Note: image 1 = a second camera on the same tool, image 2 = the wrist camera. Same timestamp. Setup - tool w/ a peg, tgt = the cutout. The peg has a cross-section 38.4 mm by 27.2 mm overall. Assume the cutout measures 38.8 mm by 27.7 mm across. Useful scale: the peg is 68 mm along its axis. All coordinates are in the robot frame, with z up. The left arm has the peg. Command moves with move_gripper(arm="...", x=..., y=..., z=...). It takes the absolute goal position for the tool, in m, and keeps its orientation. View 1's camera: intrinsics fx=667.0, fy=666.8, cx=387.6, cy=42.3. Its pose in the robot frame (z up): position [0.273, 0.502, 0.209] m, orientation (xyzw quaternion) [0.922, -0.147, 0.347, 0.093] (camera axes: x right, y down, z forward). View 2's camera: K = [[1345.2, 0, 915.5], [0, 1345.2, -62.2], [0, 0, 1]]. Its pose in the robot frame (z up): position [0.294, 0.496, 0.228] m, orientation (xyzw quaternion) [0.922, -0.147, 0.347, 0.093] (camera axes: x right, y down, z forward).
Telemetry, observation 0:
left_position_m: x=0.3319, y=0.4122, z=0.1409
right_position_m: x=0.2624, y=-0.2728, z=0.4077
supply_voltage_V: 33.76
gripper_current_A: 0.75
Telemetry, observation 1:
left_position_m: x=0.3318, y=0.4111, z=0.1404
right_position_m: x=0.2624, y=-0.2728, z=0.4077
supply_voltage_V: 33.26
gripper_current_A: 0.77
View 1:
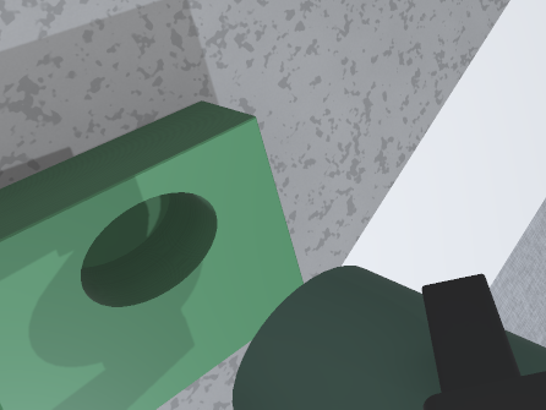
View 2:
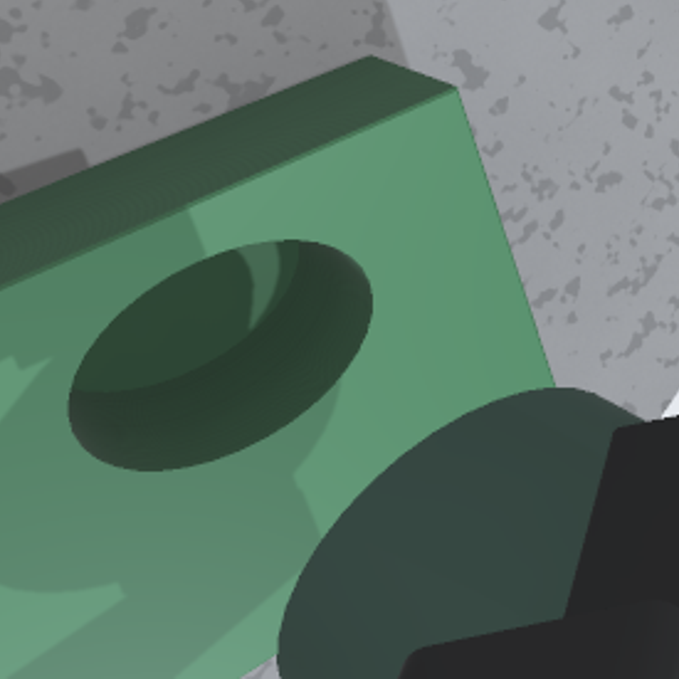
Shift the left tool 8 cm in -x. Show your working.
Now at x=0.3318, y=0.4111, z=0.1404
Move by x=-0.0800, y=0.0000, z=0.0000
x: 0.3318 - 0.0800 = 0.2518
y: 0.4111 + 0.0000 = 0.4111
z: 0.1404 + 0.0000 = 0.1404
=> move_gripper(arm="left", x=0.2518, y=0.4111, z=0.1404)

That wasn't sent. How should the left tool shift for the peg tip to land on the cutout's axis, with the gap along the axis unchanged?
move_gripper(arm="left", x=0.3283, y=0.4114, z=0.1404)
